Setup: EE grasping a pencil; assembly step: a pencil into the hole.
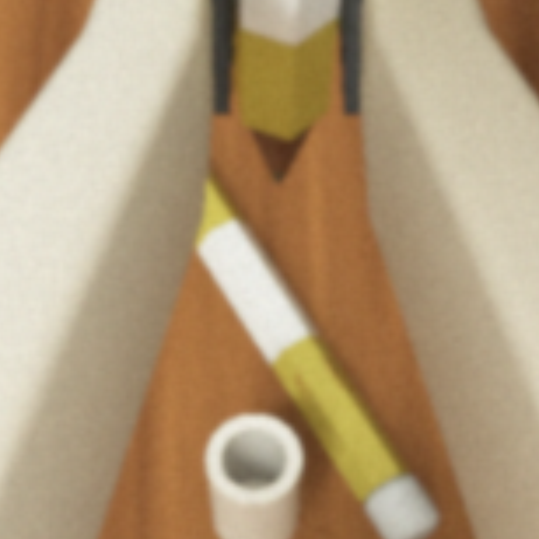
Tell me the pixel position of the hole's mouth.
(253, 458)
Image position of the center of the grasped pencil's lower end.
(278, 180)
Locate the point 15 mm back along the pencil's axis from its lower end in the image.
(281, 100)
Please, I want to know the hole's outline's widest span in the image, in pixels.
69
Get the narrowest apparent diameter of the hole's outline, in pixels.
64
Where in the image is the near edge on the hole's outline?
(254, 491)
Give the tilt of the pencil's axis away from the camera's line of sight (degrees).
26.3
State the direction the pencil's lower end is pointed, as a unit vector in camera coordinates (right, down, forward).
[-0.02, 0.56, 0.83]
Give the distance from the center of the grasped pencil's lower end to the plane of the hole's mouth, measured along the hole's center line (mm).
72.6
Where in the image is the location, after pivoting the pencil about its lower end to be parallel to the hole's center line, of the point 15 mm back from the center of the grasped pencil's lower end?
(278, 95)
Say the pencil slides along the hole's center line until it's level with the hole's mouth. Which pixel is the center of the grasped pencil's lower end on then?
(277, 440)
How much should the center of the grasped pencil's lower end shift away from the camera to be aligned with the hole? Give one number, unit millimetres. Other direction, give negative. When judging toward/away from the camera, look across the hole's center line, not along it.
-2.5
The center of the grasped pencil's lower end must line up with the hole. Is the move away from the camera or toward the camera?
toward
